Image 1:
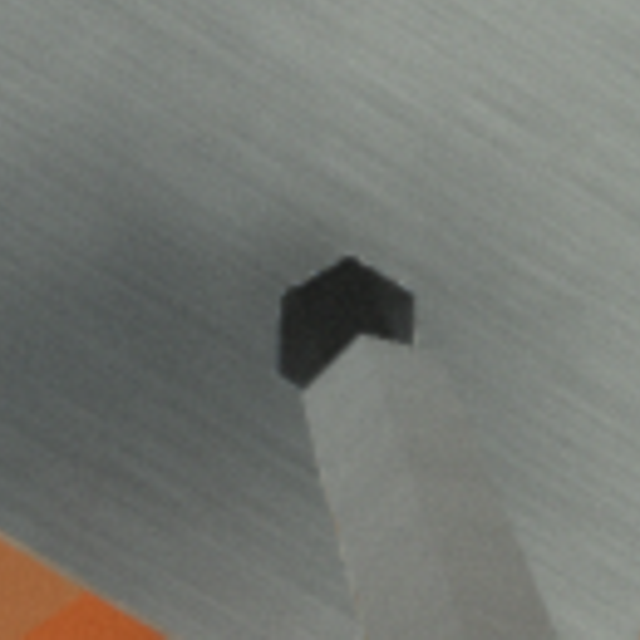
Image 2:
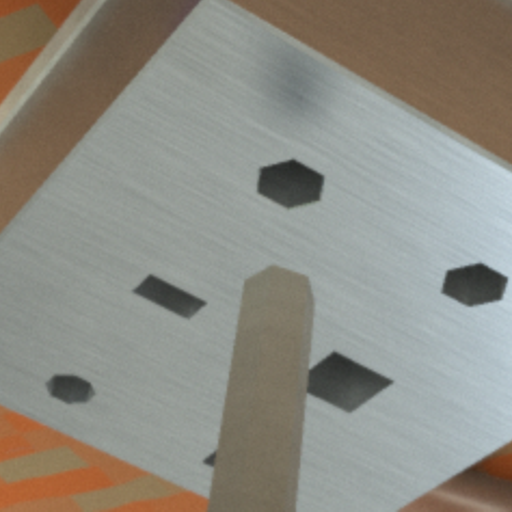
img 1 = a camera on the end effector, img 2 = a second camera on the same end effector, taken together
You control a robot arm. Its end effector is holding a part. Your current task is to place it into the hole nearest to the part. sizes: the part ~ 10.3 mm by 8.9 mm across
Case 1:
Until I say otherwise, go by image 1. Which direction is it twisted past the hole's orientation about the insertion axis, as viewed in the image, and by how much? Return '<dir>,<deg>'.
counterclockwise,16

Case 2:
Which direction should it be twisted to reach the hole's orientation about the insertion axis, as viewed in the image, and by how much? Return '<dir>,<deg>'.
clockwise,16

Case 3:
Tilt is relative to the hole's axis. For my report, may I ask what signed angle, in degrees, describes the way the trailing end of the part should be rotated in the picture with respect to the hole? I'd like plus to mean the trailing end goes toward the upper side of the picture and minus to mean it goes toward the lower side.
+7°

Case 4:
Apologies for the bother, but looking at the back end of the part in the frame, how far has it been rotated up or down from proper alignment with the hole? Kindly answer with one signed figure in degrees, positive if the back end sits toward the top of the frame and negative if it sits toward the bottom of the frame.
-7°

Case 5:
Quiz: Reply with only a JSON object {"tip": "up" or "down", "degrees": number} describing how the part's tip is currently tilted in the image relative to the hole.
{"tip": "up", "degrees": 7}
